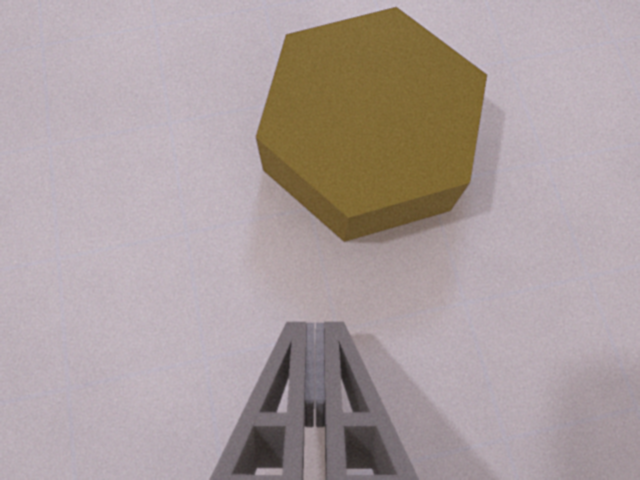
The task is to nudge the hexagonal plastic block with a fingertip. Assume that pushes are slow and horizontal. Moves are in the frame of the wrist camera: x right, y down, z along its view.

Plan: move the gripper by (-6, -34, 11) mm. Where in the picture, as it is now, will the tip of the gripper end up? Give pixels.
(286, 164)

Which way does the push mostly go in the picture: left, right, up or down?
up

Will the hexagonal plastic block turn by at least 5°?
Yes
